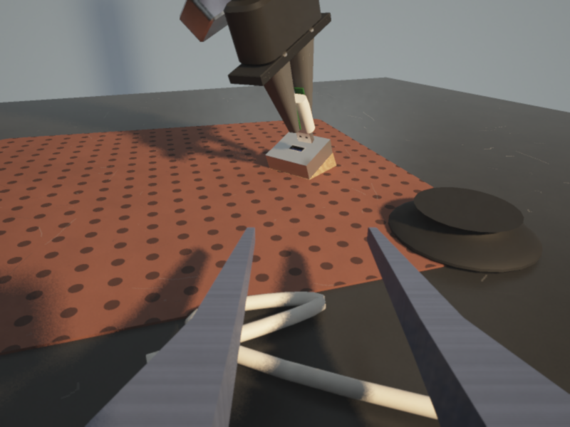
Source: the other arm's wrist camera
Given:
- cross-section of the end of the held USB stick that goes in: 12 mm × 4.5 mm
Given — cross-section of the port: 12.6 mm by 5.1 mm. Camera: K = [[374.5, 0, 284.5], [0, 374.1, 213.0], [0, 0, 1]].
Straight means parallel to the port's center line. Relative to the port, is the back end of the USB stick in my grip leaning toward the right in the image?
No
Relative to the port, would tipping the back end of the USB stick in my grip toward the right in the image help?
Yes
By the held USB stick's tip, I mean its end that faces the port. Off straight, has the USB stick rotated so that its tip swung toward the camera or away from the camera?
Away from the camera
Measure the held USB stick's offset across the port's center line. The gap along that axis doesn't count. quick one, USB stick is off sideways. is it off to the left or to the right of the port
to the right
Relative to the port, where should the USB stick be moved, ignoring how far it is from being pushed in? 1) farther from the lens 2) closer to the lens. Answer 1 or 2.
1
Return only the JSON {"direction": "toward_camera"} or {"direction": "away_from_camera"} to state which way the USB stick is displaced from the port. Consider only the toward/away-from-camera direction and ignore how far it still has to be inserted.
{"direction": "toward_camera"}
